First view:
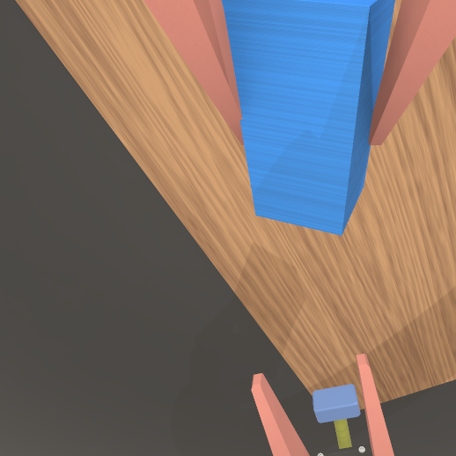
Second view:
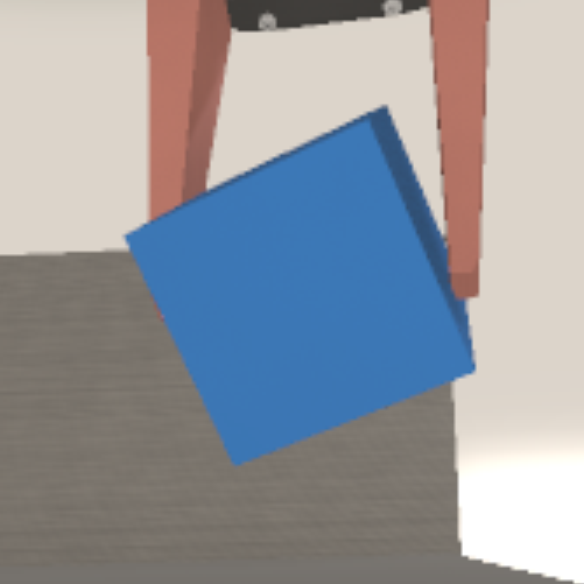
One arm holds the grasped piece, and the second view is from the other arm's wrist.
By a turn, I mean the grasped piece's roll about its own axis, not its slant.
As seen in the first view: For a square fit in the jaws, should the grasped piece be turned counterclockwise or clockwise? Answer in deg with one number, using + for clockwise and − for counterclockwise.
-19

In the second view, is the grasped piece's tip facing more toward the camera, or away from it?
toward
